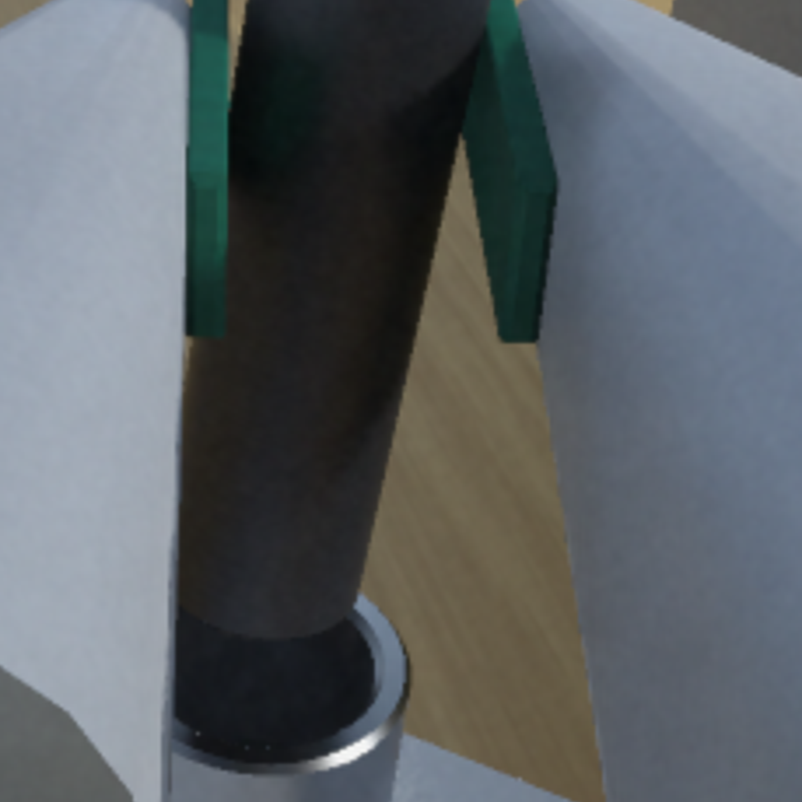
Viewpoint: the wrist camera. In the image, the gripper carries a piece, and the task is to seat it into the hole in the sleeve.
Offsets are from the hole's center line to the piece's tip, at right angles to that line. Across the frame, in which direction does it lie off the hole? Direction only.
left

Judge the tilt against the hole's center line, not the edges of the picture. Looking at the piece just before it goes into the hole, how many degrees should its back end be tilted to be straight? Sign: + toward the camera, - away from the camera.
+4°

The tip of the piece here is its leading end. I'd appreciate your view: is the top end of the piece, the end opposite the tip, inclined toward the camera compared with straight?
No

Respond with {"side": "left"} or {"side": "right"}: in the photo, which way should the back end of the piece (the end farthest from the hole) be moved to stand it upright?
{"side": "left"}

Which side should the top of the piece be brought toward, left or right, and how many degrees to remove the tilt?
Left, 4°
